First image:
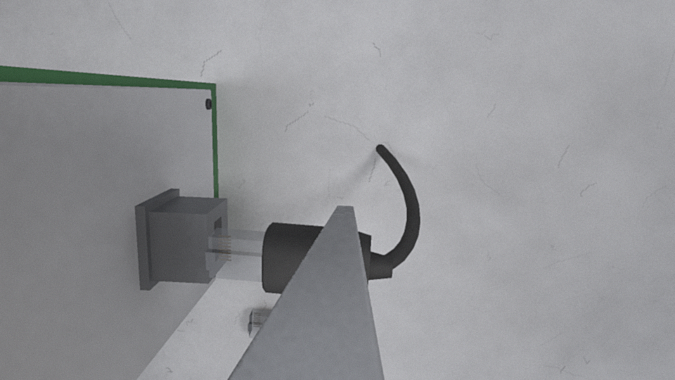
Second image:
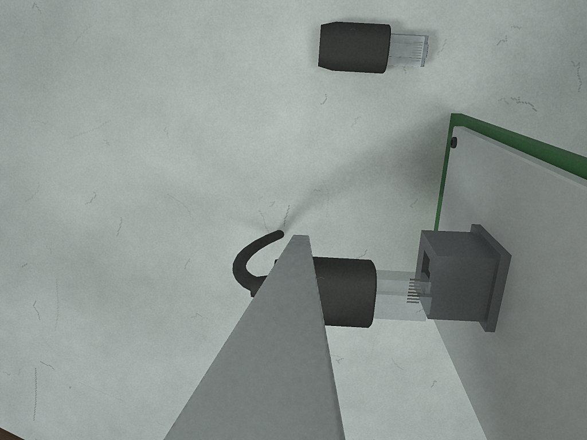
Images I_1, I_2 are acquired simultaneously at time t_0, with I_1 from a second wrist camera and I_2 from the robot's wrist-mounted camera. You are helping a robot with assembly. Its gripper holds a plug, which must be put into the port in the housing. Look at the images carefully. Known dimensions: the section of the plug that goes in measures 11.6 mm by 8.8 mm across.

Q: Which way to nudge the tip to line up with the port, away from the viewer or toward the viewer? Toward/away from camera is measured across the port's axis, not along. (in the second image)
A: Away

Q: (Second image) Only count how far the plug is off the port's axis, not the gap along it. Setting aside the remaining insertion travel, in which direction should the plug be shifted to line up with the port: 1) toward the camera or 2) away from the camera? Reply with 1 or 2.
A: 2

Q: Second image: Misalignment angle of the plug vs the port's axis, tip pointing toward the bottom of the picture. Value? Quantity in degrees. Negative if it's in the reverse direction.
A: 0

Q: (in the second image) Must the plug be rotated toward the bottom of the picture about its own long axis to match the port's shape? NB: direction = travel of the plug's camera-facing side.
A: Yes

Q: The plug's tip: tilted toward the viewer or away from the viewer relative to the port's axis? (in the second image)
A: Away
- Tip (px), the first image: (212, 252)
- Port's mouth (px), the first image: (218, 238)
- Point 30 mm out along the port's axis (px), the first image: (318, 243)
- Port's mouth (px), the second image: (424, 272)
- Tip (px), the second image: (425, 296)
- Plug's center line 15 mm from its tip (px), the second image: (371, 293)
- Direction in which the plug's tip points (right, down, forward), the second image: [1.00, 0.06, 0.00]
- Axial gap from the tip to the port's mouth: 2.6 mm
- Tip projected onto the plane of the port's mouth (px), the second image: (435, 297)
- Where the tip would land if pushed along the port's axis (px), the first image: (202, 251)

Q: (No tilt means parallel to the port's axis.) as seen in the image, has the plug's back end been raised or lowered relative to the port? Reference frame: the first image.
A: it's been lowered.
